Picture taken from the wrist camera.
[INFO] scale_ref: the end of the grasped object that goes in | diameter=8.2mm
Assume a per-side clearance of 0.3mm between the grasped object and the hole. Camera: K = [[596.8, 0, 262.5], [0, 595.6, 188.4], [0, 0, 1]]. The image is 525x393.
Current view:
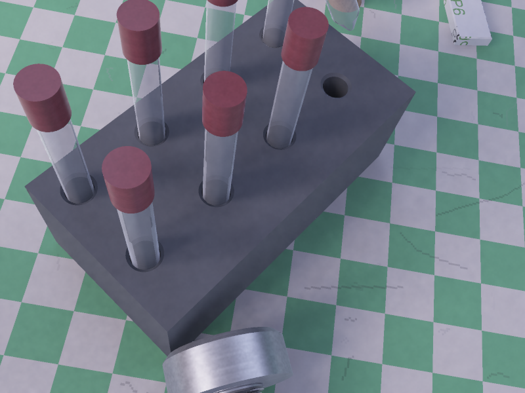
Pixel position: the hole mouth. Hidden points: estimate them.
(336, 85)

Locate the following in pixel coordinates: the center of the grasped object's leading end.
(350, 28)

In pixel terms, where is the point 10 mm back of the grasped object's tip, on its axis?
(343, 7)

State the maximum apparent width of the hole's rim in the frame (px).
26 px

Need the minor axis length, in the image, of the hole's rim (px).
21 px

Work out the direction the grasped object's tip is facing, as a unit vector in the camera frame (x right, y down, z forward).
[0.34, 0.37, 0.87]

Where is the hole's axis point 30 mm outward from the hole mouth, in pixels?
(358, 25)

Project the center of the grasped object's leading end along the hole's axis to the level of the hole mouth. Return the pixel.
(332, 78)

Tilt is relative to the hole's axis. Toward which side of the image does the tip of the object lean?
Right

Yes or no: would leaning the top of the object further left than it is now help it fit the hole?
no

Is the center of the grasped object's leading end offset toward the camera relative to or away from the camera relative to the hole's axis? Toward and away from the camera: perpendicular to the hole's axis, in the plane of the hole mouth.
Away

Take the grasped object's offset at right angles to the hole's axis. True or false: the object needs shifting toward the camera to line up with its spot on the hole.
True

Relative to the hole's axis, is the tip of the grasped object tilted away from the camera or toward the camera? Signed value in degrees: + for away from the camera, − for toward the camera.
12

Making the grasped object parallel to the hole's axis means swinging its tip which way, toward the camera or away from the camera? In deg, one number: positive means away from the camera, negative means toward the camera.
-12

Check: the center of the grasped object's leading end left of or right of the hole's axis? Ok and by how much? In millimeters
Left, 2 mm

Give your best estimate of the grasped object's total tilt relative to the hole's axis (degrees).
26°
